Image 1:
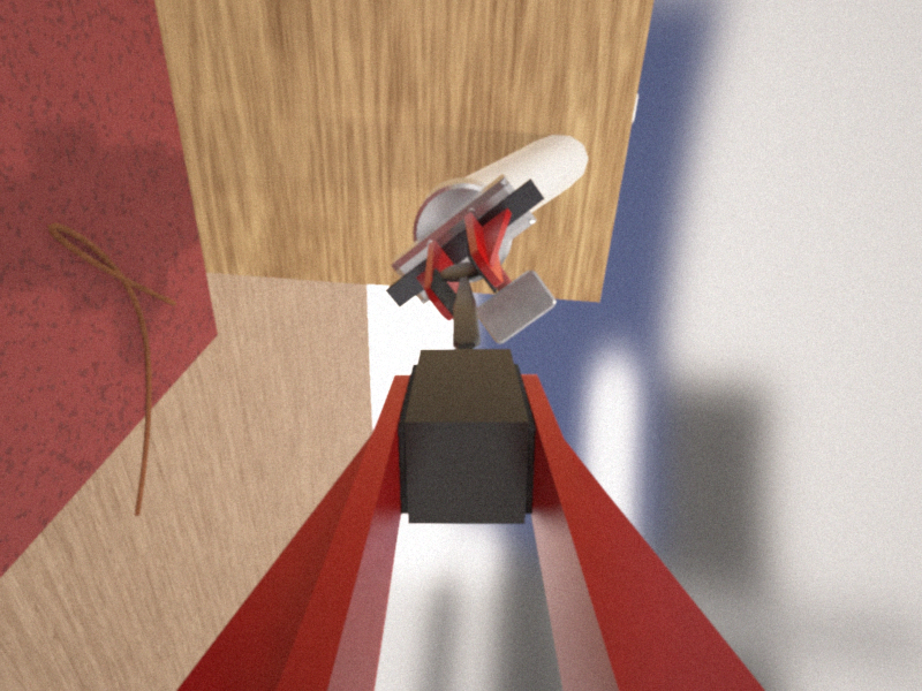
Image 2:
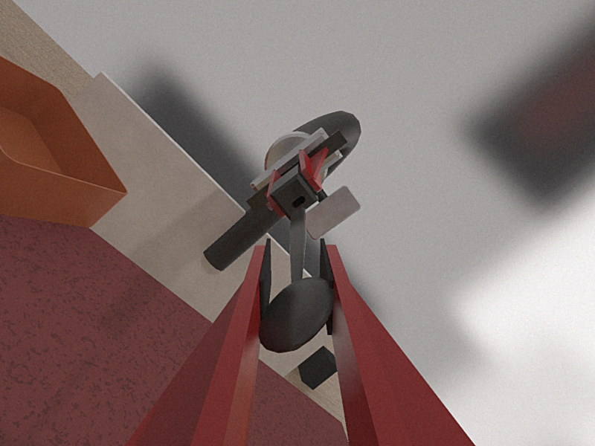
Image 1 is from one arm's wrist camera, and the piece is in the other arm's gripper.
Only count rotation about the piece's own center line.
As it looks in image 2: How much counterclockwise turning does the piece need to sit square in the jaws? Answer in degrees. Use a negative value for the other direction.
-28
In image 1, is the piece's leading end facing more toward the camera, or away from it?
toward
